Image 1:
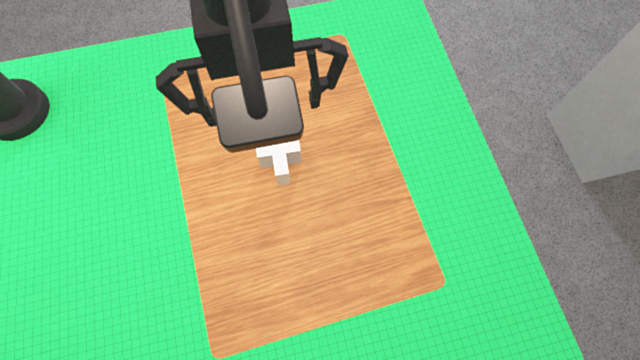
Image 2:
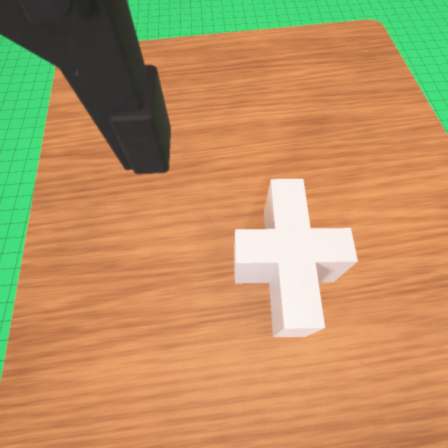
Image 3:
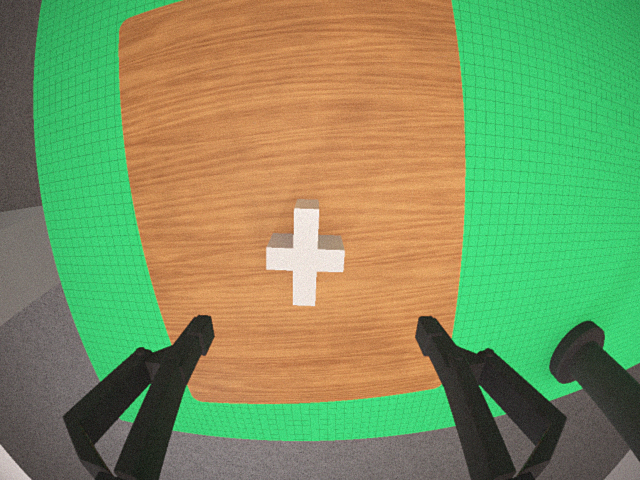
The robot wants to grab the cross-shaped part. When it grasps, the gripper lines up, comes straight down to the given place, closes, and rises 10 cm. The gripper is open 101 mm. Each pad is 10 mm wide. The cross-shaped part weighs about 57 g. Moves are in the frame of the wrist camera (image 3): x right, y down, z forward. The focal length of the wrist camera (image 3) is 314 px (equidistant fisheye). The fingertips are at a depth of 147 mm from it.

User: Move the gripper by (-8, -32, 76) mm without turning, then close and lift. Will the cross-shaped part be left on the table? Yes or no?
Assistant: No

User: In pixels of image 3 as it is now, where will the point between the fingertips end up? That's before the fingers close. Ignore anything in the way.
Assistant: (305, 255)
